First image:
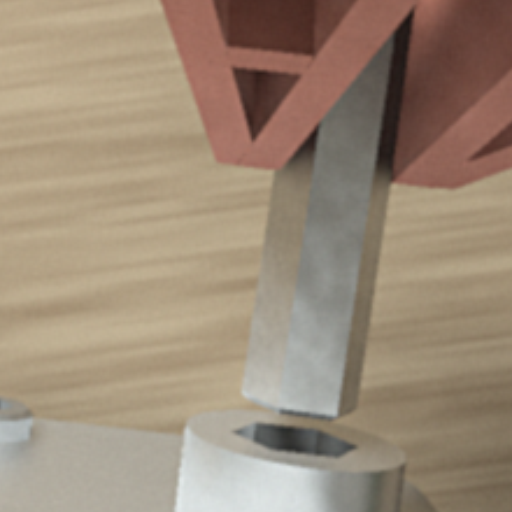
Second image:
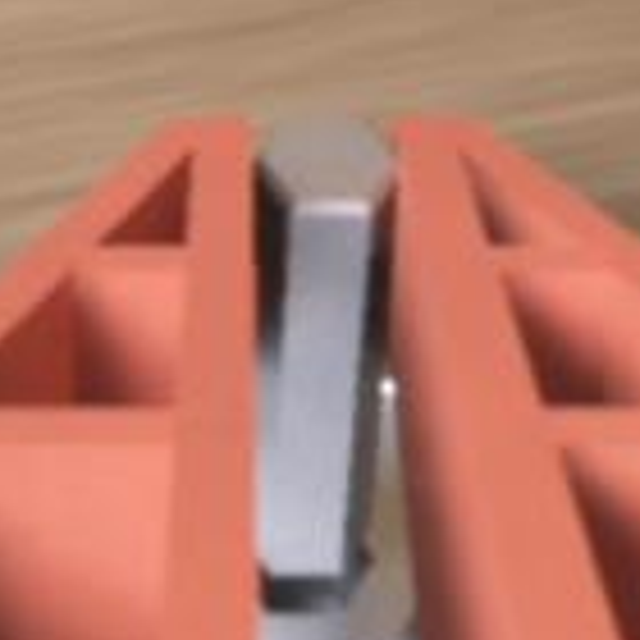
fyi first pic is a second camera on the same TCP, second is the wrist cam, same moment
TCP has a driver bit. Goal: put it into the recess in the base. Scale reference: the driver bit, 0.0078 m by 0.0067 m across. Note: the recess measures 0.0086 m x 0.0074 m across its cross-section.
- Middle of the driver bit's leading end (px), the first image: (298, 406)
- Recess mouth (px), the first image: (295, 439)
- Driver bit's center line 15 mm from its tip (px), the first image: (330, 188)
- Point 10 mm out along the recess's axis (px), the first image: (313, 293)
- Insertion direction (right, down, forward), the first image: [-0.11, 0.99, 0.07]
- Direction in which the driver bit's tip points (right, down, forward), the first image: [-0.13, 0.99, 0.07]
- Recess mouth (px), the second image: (302, 559)
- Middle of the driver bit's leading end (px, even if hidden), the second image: (303, 529)
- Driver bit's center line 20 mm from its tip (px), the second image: (319, 306)
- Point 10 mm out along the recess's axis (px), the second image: (305, 455)
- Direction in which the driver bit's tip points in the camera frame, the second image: [-0.03, 0.76, 0.65]
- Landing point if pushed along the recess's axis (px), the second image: (302, 550)
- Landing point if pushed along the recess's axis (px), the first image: (294, 437)

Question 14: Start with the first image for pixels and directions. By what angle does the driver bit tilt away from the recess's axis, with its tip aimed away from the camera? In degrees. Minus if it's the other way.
0

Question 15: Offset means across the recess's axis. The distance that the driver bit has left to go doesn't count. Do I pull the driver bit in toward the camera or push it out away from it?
Pull it in toward the camera, 0.6 mm.

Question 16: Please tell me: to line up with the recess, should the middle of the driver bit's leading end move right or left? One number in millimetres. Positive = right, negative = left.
0.1

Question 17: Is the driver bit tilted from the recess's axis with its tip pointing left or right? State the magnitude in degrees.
1° left
